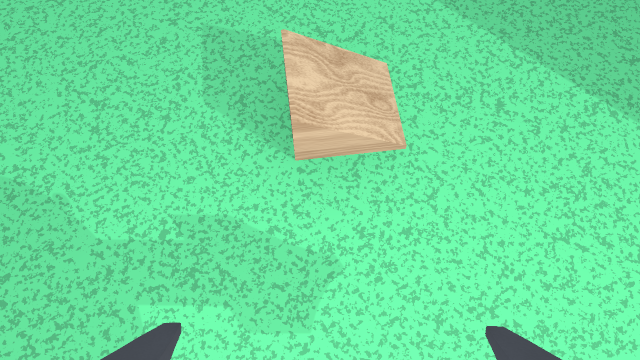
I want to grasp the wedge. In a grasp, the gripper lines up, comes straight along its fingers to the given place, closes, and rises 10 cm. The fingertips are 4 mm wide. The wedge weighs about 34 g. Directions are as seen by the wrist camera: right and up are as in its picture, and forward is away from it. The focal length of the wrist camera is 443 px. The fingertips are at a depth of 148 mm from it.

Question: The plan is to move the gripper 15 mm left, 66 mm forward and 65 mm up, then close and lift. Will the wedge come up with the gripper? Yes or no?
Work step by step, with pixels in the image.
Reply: Open fingertips: (194, 147) and (404, 149)
Their height above the table: 7 mm
Way in: clear.
The fingers overlap it by 5 mm from their tips.
They only catch its edge, so the first finger pushes it aside.
Answer: No
